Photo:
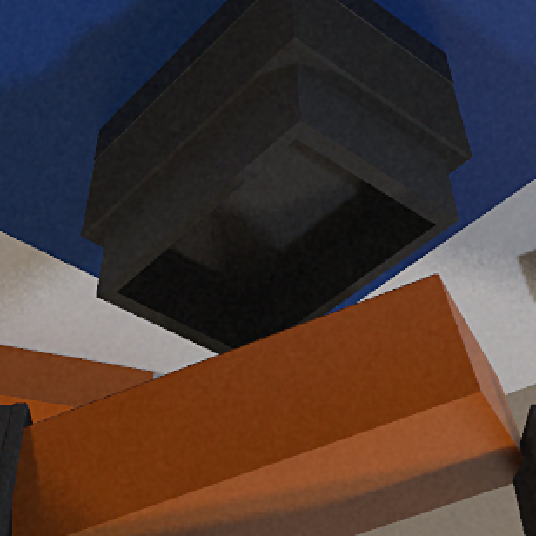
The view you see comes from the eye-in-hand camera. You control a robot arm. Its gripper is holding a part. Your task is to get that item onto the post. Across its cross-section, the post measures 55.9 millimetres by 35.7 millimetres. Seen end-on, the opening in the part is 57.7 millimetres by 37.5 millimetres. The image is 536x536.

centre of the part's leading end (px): [272, 401]
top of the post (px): [270, 259]
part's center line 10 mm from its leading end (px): [287, 470]
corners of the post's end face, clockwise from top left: [95, 296], [300, 120], [459, 220], [247, 368]
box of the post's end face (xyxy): [95, 120, 459, 368]
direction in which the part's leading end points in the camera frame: [-0.19, -0.72, 0.67]
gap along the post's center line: 28.2 mm
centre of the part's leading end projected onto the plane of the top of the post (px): [269, 251]
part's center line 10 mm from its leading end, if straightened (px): [274, 466]
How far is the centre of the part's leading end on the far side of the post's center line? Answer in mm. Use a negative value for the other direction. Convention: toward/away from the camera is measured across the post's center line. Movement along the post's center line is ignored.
-2.3
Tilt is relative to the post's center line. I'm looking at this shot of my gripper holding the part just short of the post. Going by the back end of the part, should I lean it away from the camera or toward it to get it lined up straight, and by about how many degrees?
Toward the camera, 9.8°
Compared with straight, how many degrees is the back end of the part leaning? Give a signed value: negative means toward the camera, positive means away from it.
+9.8°
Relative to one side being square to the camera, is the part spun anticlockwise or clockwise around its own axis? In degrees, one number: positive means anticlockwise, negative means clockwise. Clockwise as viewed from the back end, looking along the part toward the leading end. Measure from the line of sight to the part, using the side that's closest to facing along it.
16.9
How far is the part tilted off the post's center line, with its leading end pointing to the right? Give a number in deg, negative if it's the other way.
-10.6
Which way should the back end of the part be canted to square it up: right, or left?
It should be canted left.
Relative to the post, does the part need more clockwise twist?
No.
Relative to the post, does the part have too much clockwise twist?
Yes.
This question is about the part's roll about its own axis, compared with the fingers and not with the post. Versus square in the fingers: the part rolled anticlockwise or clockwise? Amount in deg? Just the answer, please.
21.2° anticlockwise
